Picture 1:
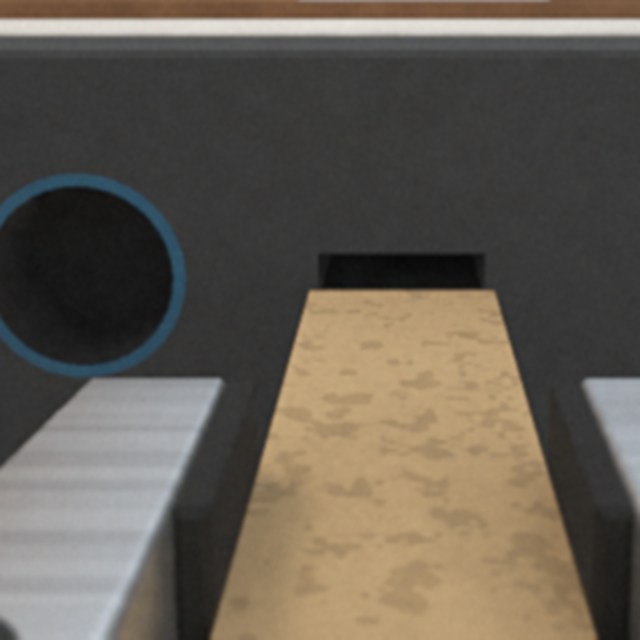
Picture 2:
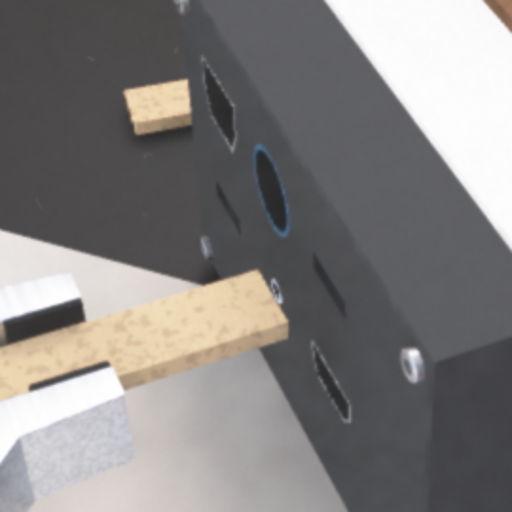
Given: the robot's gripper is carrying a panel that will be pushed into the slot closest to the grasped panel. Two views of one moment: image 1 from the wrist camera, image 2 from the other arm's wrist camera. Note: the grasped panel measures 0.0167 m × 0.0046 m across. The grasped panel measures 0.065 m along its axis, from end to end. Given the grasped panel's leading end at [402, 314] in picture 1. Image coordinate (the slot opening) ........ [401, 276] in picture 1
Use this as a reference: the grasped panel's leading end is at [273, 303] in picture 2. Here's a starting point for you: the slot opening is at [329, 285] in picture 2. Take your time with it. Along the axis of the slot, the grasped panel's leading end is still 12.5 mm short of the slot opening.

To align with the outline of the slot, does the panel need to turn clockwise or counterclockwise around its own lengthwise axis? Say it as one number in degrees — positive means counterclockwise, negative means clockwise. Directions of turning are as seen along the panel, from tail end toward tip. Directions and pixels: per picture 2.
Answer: 0

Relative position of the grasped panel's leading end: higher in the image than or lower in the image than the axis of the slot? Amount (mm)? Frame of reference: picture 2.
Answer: 0 mm
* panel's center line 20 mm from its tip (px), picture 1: [402, 396]
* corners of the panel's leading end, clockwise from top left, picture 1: [310, 290], [493, 290], [493, 338], [310, 338]
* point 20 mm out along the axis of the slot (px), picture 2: [239, 313]
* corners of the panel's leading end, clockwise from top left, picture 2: [258, 269], [288, 322], [289, 337], [259, 285]
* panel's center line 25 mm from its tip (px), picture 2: [158, 339]
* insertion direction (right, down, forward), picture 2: [0.90, -0.29, 0.32]
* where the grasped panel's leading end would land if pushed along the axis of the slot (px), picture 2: [329, 286]
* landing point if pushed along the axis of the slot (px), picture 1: [402, 277]
